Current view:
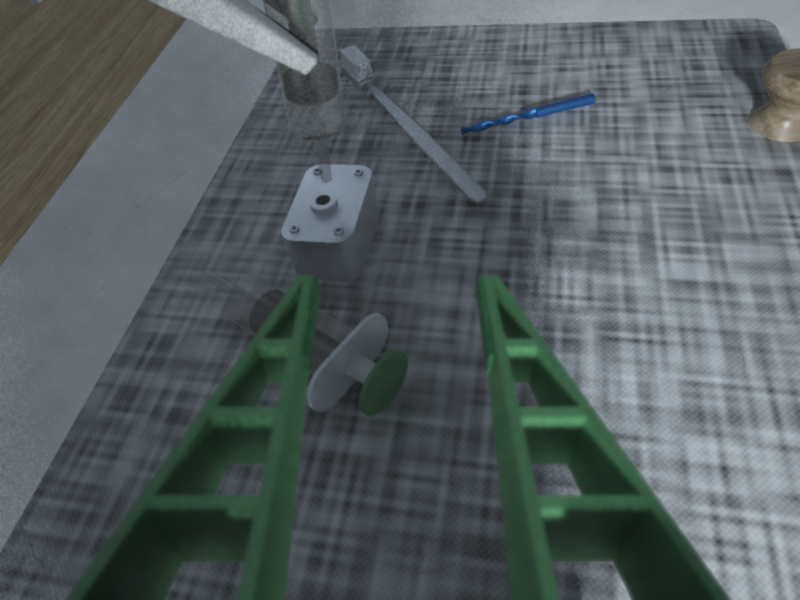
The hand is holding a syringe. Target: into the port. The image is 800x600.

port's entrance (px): (322, 199)
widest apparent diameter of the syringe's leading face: 11 px
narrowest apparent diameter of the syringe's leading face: 6 px
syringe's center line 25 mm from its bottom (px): (316, 119)
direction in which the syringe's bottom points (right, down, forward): [0.05, 0.68, 0.73]
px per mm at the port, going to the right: 2.6
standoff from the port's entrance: 0.010 m
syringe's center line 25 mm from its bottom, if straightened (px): (311, 122)
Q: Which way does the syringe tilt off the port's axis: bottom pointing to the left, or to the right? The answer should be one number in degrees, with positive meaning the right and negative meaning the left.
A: -4.7
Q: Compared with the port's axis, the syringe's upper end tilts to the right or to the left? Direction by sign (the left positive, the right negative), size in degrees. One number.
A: -4.7
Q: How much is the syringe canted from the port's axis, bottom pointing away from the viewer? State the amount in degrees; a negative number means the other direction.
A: -2.8
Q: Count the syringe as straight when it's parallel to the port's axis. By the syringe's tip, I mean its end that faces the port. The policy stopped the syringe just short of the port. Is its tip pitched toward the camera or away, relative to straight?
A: Its tip is pitched toward the camera.
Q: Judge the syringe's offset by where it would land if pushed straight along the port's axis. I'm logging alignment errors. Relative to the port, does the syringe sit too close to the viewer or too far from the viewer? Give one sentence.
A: It sits too close to the viewer.
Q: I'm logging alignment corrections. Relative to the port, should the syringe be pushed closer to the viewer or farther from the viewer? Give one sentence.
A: It should be pushed farther from the viewer.
